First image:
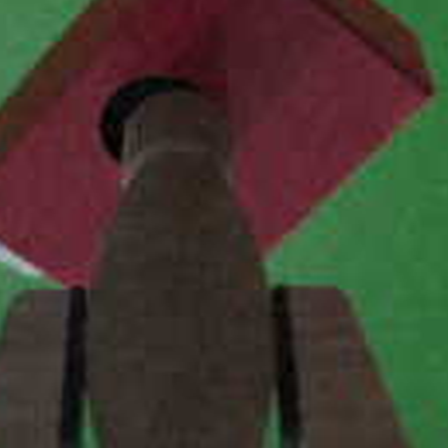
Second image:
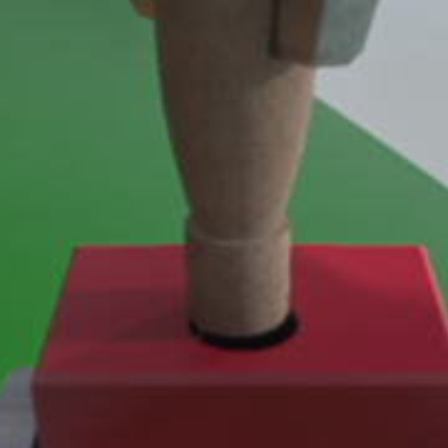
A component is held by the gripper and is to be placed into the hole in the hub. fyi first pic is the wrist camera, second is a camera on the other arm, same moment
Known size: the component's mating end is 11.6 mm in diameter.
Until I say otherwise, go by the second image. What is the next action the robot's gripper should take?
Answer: Shift the component 0.7 mm to the right and 2.2 mm toward the viewer. Then slide it straight in.
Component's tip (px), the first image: [177, 134]
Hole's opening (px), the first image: [157, 127]
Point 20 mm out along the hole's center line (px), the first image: [156, 227]
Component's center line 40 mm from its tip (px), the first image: [179, 366]
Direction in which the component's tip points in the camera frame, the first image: [0.00, -0.59, 0.80]
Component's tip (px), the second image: [236, 311]
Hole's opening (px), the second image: [243, 322]
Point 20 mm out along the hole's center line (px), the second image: [242, 156]
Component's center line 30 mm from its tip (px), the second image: [237, 55]
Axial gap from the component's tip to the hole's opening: 0.2 mm
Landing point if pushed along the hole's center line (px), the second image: [236, 312]
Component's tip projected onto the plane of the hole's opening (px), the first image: [177, 133]
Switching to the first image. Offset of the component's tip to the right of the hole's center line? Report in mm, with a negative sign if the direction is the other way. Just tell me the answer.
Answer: 2.2
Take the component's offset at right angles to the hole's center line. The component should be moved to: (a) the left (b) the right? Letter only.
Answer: a
